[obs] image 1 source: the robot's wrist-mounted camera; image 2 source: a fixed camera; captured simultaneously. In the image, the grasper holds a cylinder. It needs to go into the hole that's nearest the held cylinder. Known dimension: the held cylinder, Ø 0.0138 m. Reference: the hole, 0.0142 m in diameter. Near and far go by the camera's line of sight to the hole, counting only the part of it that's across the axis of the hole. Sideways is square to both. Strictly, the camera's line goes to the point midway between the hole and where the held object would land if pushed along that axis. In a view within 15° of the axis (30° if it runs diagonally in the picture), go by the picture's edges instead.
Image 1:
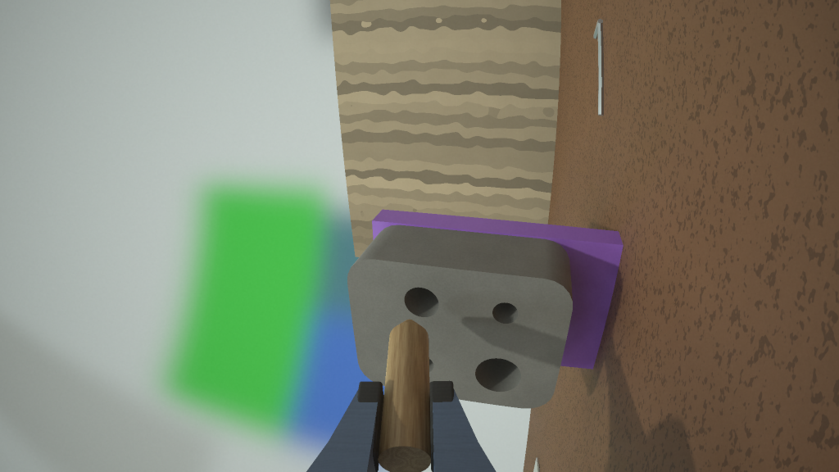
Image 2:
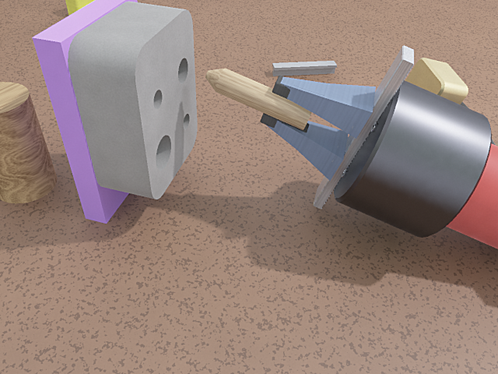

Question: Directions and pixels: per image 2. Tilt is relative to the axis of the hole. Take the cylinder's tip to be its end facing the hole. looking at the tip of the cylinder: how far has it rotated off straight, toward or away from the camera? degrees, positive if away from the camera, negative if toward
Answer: -7°

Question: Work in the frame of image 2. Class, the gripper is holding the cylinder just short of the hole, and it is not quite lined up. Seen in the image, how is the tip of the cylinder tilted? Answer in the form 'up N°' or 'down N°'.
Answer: up 13°

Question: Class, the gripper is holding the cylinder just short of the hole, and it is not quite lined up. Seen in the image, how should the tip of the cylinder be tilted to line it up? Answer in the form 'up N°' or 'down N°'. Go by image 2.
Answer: down 13°
